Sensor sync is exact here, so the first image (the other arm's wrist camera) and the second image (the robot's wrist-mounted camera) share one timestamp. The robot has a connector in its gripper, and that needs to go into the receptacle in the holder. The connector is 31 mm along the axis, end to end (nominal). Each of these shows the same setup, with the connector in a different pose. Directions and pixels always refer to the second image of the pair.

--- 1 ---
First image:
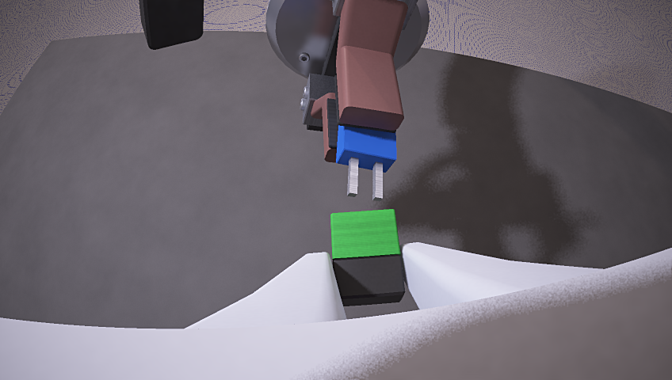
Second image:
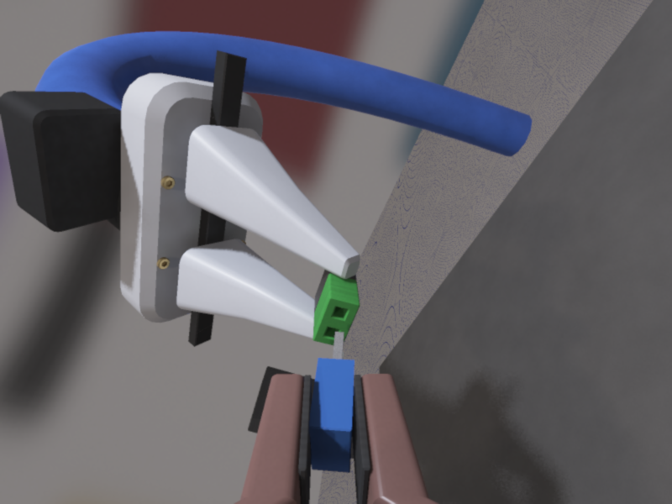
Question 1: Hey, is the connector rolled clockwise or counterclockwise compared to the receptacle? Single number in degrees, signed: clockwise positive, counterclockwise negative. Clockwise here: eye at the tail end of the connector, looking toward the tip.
-18.3

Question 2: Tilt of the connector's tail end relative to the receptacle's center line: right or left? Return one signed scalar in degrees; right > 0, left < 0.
-5.7

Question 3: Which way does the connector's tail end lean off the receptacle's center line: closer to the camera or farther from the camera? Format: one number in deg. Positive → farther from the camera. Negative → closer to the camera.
+4.6

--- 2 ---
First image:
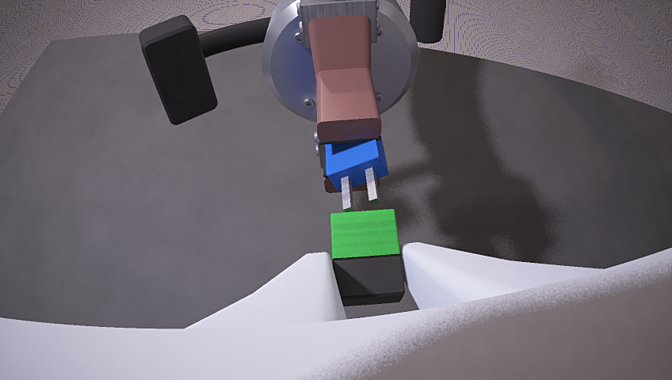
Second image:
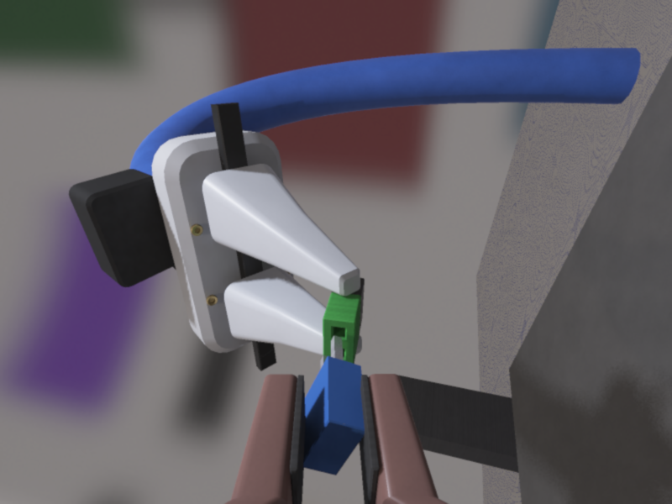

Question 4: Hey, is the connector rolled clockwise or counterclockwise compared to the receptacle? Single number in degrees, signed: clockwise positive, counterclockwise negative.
+22.1

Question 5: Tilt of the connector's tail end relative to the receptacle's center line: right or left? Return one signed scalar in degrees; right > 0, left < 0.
+11.0

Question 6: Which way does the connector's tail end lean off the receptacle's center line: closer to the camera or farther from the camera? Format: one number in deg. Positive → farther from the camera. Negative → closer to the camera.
-2.5

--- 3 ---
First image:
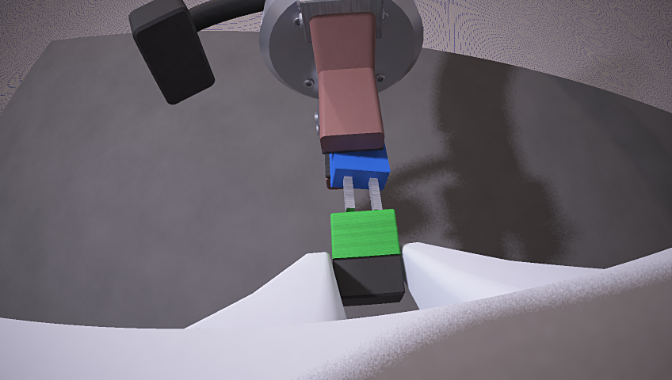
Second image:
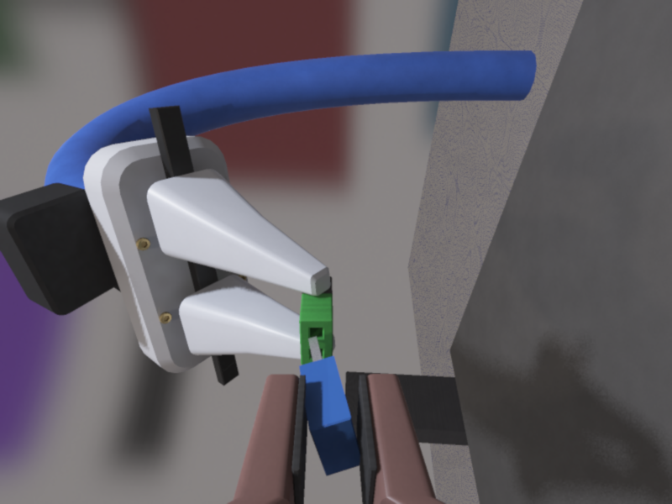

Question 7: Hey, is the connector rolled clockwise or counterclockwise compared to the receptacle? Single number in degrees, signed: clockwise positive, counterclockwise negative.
-12.2

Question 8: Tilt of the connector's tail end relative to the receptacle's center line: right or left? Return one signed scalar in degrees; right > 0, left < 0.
+10.1

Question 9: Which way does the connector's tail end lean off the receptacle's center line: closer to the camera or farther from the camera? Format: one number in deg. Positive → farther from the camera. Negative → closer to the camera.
-0.8

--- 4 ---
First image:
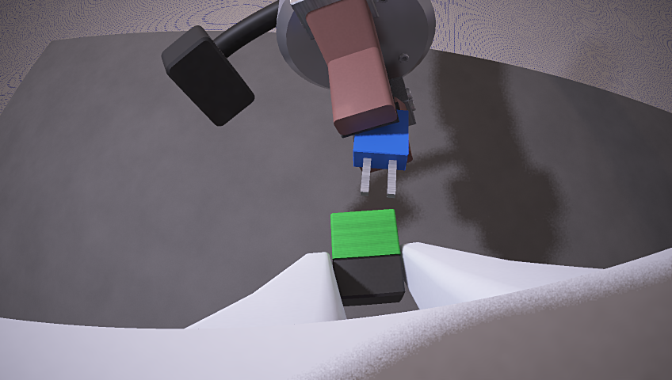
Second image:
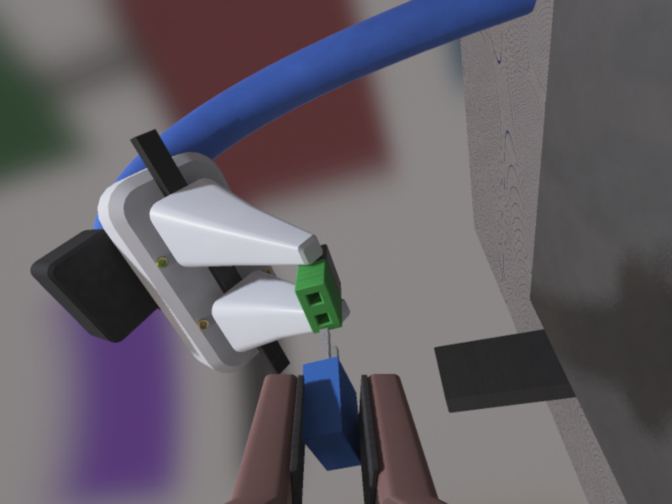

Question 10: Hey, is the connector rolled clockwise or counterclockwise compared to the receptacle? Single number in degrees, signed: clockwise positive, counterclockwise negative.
-0.5

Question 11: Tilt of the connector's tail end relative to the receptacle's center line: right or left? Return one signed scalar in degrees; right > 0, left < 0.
+2.7

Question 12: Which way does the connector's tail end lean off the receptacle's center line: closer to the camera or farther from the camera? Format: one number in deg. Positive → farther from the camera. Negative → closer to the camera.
+8.9

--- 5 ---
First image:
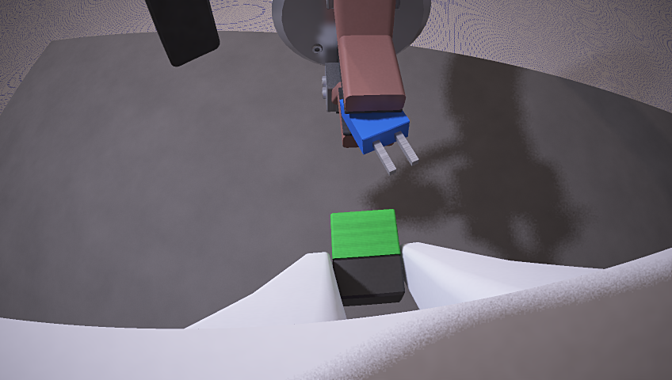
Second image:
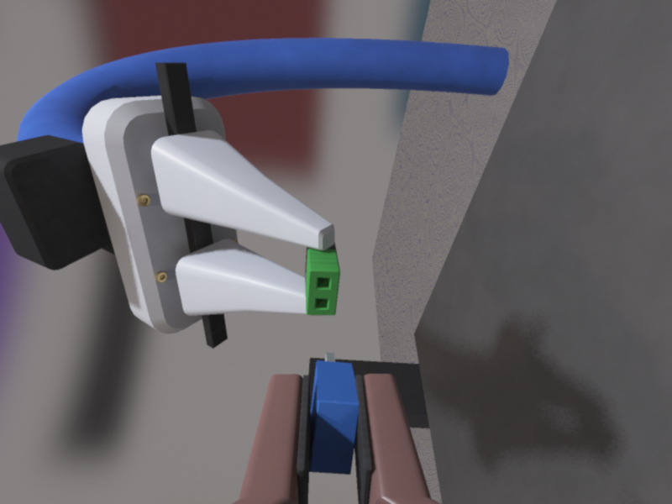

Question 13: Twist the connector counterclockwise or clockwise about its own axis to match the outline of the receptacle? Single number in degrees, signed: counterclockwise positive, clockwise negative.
+3.2

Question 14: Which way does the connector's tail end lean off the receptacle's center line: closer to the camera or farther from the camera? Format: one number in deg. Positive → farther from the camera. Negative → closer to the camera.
-20.2

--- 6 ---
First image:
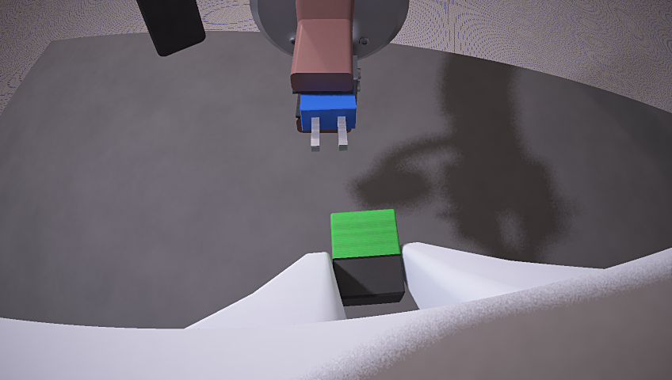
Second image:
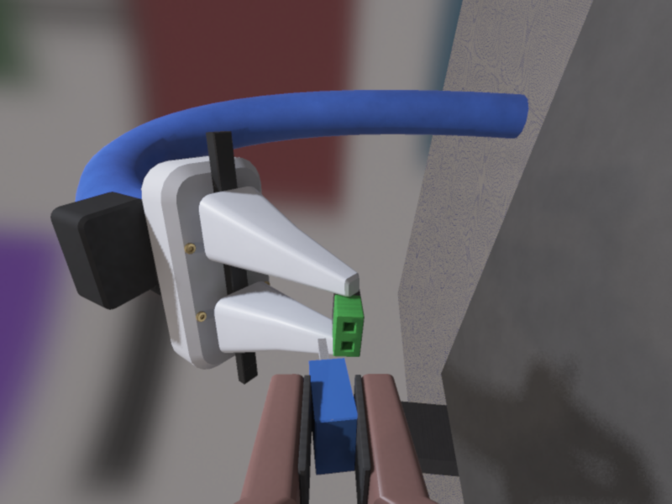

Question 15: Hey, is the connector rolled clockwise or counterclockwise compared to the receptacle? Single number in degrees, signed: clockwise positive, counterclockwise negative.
-2.9

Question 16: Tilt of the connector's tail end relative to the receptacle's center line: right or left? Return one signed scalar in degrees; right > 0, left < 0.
+6.2

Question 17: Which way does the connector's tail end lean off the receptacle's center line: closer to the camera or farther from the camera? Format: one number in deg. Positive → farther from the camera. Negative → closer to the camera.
+0.7
